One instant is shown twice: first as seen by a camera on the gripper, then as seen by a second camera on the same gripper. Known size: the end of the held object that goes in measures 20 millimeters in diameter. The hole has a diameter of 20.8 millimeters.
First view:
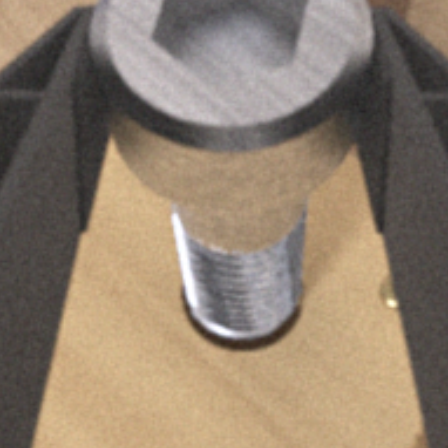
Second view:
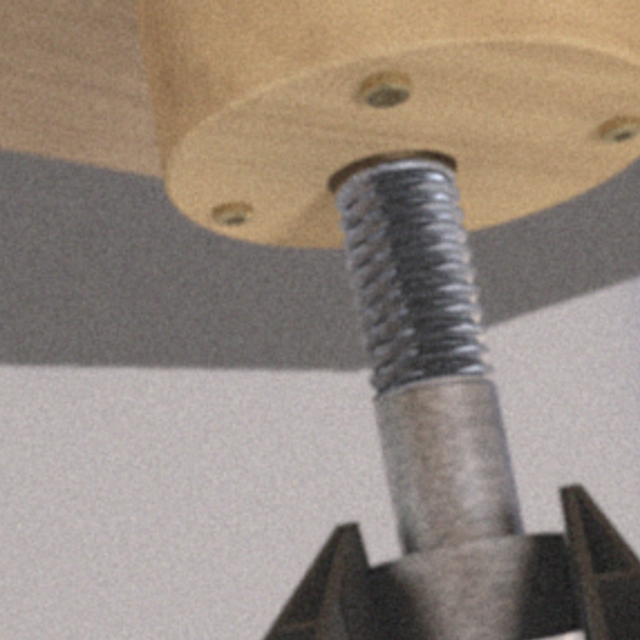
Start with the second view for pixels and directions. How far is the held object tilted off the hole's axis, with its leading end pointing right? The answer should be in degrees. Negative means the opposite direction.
-1
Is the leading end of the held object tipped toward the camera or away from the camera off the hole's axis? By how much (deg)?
6° away
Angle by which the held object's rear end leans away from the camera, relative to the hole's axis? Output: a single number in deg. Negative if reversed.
-6
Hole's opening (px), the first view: (242, 293)
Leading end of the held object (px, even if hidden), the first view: (242, 283)
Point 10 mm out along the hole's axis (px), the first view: (243, 265)
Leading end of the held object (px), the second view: (395, 186)
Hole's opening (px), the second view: (392, 176)
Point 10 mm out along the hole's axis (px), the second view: (403, 239)
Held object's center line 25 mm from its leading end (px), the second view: (423, 337)
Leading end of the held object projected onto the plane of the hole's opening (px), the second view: (394, 179)
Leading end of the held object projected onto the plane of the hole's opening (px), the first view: (242, 286)
